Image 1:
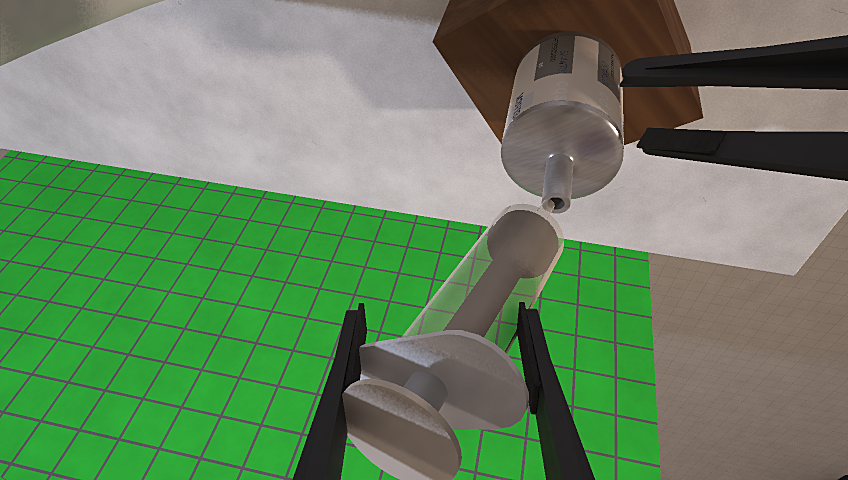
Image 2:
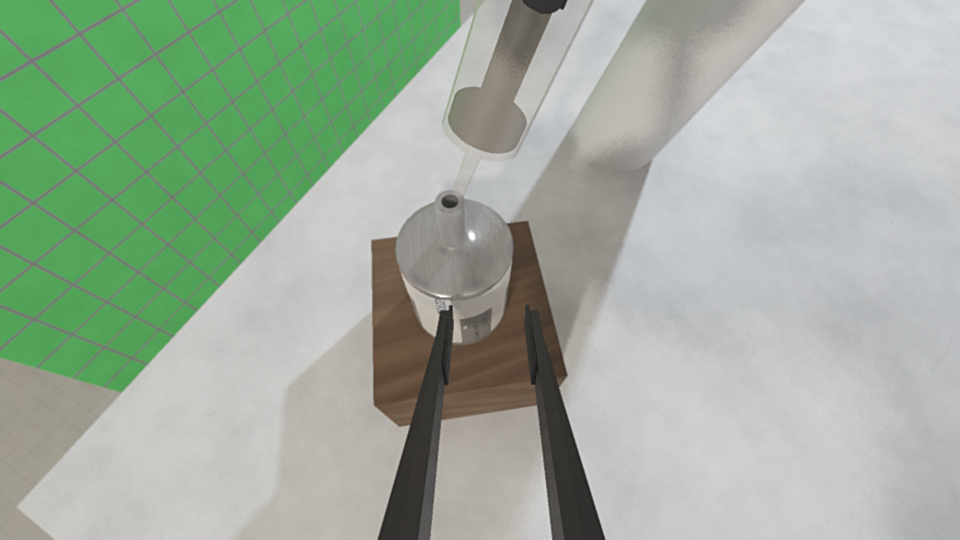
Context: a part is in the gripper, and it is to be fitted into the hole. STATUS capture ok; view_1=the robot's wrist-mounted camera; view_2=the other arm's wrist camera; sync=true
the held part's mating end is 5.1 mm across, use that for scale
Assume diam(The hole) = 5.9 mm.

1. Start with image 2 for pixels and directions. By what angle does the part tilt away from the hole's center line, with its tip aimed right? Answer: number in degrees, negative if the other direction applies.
-20
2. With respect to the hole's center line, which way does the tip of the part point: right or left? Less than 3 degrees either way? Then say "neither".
left
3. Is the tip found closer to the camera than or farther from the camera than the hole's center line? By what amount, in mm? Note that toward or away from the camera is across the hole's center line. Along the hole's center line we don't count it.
farther, 1.1 mm
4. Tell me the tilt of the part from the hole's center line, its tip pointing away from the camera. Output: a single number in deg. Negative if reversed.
-6
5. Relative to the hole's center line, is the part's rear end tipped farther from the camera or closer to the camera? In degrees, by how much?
farther, 6 degrees
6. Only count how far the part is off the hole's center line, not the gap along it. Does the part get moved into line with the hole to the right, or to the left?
left
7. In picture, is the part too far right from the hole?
Yes
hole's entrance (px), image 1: [555, 203]
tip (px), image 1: [548, 204]
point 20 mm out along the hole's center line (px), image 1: [551, 245]
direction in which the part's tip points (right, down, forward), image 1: [0.45, -0.49, 0.74]
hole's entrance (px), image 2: [449, 201]
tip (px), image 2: [458, 191]
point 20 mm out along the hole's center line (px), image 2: [445, 157]
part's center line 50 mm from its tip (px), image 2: [518, 41]
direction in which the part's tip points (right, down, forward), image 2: [-0.32, 0.58, 0.75]
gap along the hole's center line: 3.2 mm
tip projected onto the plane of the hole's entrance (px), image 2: [459, 198]
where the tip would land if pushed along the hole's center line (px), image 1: [549, 197]
